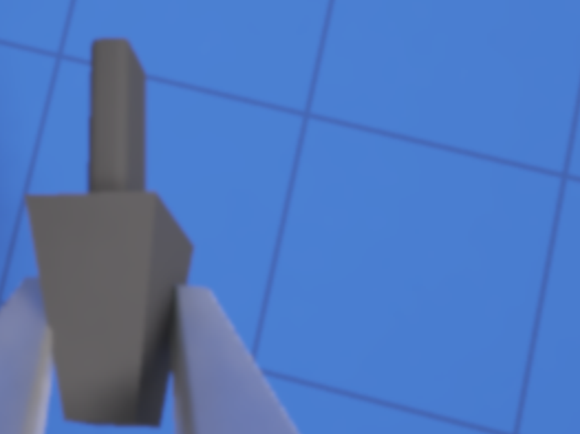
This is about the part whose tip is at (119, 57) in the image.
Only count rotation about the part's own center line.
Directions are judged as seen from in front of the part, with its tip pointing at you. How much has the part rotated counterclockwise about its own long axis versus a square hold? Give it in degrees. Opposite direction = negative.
-12
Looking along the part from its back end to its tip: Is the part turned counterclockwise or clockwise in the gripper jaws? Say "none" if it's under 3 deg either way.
Counterclockwise
